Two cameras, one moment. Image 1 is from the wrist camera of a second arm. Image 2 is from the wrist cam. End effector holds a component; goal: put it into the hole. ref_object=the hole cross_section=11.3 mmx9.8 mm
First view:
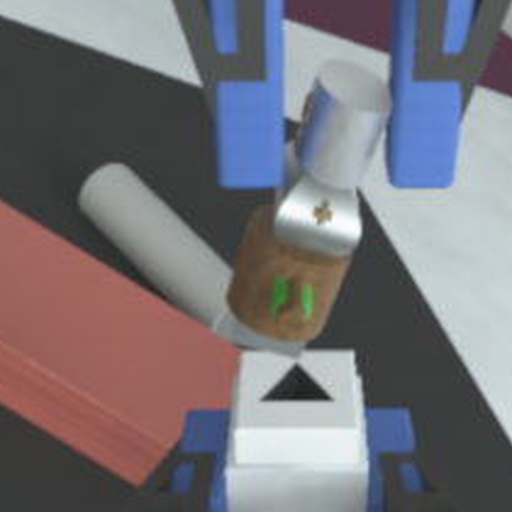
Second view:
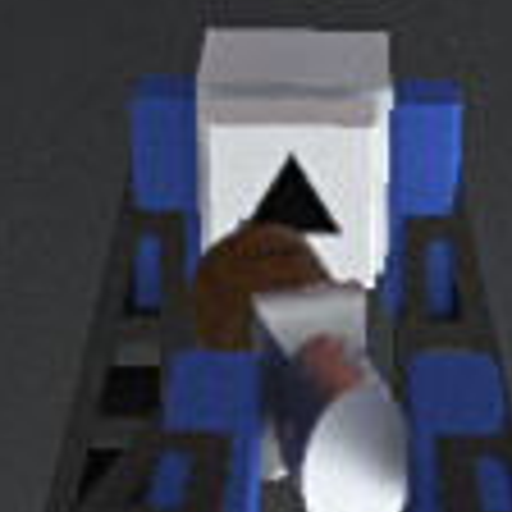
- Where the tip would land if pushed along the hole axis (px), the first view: [265, 395]
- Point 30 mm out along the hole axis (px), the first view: [297, 212]
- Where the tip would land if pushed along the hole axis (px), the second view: [247, 222]
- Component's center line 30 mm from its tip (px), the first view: [331, 153]
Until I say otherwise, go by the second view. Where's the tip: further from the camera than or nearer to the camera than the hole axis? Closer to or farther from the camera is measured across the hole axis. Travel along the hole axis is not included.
Further
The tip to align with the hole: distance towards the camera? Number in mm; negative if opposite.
2.3
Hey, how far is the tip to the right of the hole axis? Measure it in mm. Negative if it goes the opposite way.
-4.7
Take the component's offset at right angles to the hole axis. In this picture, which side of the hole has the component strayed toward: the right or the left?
It has strayed toward the left.
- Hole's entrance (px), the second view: [291, 207]
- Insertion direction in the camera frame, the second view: [0.00, -0.51, 0.86]
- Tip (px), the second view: [242, 267]
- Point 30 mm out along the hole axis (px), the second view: [282, 347]
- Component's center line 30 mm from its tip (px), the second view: [326, 415]
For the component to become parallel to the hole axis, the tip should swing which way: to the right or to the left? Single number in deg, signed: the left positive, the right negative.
-18
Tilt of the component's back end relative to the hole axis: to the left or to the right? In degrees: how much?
Right, 18°
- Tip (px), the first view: [264, 339]
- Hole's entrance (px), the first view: [297, 387]
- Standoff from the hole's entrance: 10.5 mm
